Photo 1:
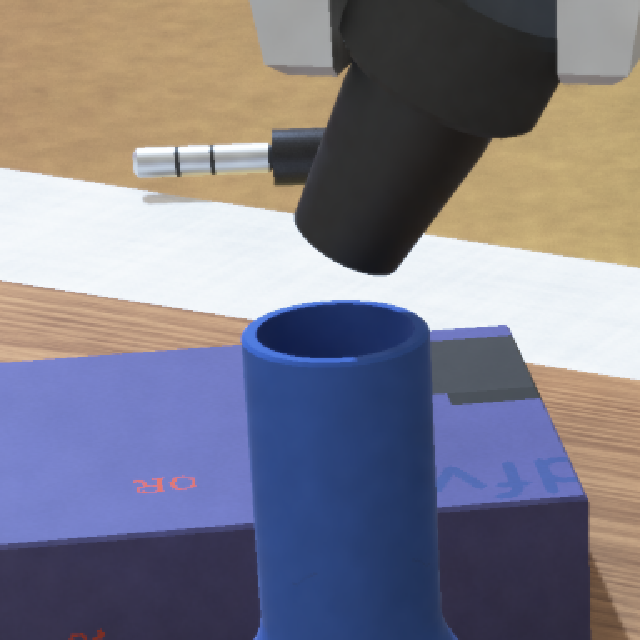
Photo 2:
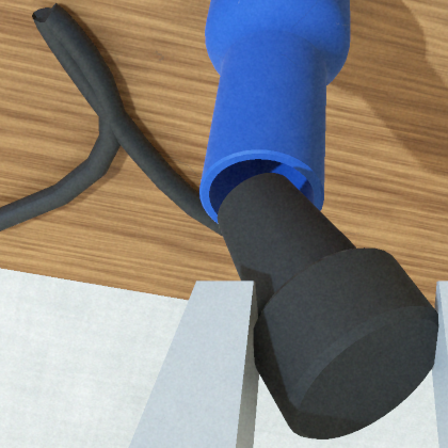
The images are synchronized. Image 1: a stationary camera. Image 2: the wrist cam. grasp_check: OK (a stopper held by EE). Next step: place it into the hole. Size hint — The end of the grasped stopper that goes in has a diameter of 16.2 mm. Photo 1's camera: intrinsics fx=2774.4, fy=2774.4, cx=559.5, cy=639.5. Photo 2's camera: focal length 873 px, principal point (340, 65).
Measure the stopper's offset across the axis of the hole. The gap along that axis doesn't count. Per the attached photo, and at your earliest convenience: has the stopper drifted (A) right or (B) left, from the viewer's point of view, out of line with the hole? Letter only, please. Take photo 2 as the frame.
B
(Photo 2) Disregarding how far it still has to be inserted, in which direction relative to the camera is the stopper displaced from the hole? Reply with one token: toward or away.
toward
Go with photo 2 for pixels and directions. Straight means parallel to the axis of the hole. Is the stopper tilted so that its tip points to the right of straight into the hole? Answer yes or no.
no
